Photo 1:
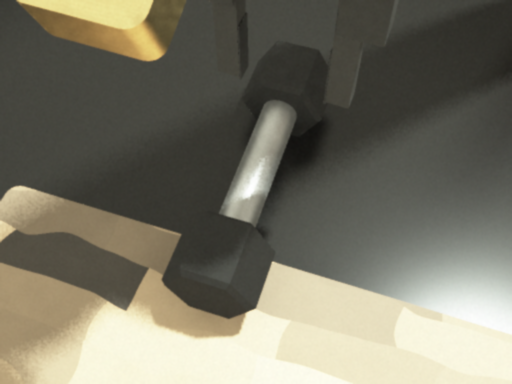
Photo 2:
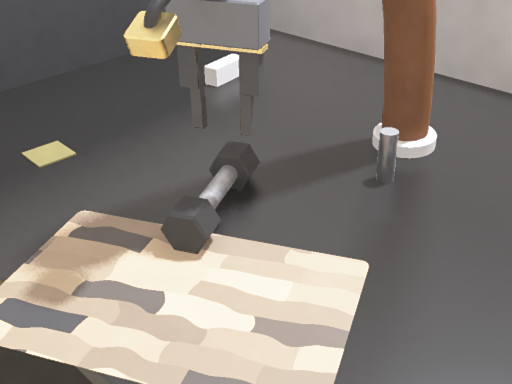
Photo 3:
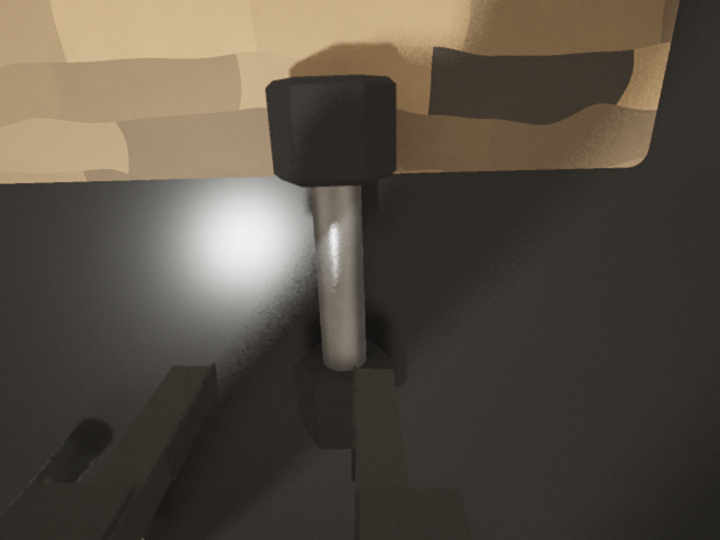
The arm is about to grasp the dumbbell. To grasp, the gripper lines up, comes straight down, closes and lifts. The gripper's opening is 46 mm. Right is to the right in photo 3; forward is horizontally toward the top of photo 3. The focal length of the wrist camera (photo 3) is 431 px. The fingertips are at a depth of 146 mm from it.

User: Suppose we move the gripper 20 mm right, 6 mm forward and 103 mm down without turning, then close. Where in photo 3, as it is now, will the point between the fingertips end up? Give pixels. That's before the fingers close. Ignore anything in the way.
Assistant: [350, 259]

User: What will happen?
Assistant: It's held firmly, and lifts cleanly.

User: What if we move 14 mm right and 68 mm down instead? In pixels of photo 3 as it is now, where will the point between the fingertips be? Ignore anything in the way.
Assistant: [337, 294]

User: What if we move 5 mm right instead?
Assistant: [299, 378]
